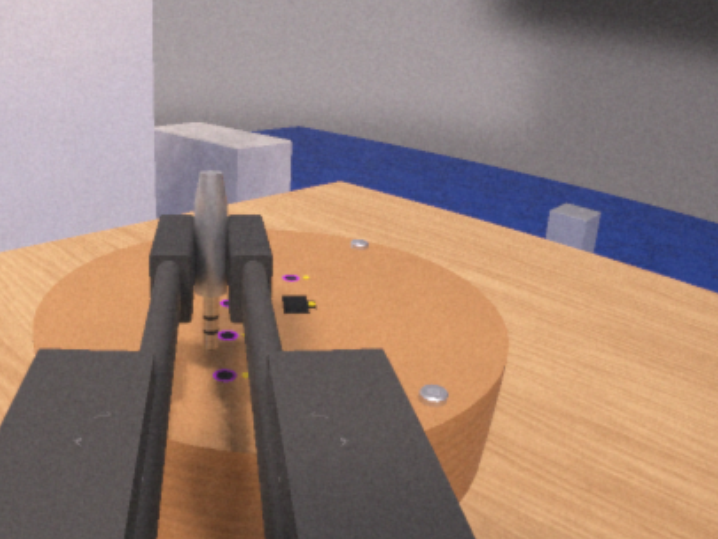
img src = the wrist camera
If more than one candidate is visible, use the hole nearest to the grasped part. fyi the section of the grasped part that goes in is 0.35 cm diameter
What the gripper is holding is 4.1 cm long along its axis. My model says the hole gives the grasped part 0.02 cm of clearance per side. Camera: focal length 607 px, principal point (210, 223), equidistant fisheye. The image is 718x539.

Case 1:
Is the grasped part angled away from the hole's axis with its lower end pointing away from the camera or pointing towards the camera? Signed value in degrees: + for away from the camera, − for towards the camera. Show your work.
If it were straight, the grasped part would be seen about 60° from end-on
It's seen about 64° from end-on
Its back end leans 64 - 60 = 4° away from the camera, so its lower end points towards the camera
So: -4
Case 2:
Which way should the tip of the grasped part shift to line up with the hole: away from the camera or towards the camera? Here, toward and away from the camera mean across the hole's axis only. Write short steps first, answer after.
Lower end at (210, 348), hole at (225, 375)
Gap along the axis ≈ 5.1 mm
Pushed straight in, it lands at (210, 367)
Its miss has a component of 8.3 px away from the camera
Scale that way ≈ 2.26 px/mm
Offset = 8.3 / 2.26 = 3.7 mm
So: Towards
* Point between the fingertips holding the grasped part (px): (210, 244)
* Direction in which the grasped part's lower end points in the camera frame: [0.00, 0.97, 0.25]
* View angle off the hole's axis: 58°
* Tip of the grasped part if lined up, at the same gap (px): (225, 356)
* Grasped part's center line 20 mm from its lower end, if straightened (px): (210, 267)
